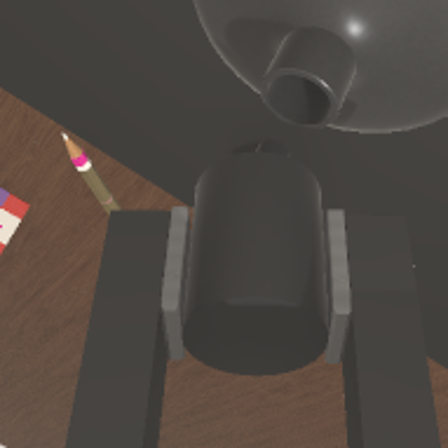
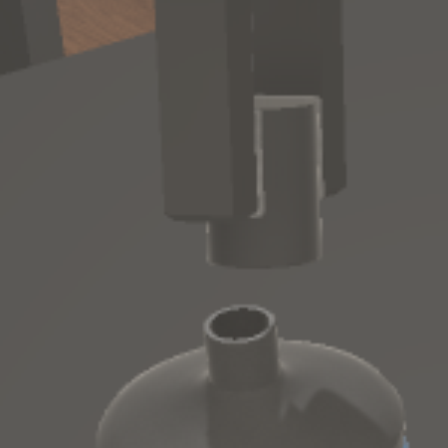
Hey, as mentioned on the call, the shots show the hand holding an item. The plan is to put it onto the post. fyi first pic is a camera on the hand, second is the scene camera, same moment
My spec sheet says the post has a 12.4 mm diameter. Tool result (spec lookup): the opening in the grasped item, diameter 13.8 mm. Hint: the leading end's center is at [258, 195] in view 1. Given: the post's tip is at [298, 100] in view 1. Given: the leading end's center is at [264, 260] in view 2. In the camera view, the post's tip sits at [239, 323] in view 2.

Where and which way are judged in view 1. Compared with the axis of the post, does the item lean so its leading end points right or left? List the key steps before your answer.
Leading end at [258, 195]
20 mm back along its center line: [255, 308]
If it were straight, that would be at [204, 309]
The difference has a component of 45.2 px right
At about 7.61 px/mm, that's 45.2 / 7.61 = 5.9 mm
Its tail end leans asin(5.9 / 20) = 17° that way, so its leading end points left
=> Left
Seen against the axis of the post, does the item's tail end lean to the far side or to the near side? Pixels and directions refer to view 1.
Near side
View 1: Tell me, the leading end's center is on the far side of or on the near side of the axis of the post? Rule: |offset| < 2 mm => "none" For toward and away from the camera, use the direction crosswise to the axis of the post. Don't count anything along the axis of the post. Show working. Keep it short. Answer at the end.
View 1: leading end at [258, 195], post at [298, 100]
View 2: leading end at [264, 260], post at [239, 323]
Let g be the gap along the axis, d the offset away from view 1's camera, and s the offset to the right in view 1
s ≈ 0.5 mm
In view 1 it looks 15.0 mm out along the axis: 0.76 g + 0.65 d = 15.0
In view 2 it looks 9.7 mm out along the axis: 0.86 g - 0.36 d + 0.35 s = 9.7
Solving: g = 13.9 mm, d = 6.8 mm
=> Far side
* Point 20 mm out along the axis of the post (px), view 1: [250, 203]
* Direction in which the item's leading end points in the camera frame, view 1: [0.03, -0.75, 0.66]
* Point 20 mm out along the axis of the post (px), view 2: [228, 215]
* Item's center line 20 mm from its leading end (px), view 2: [260, 133]
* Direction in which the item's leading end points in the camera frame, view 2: [0.03, 0.93, 0.36]
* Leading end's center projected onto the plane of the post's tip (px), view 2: [272, 334]
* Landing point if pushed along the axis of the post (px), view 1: [289, 128]
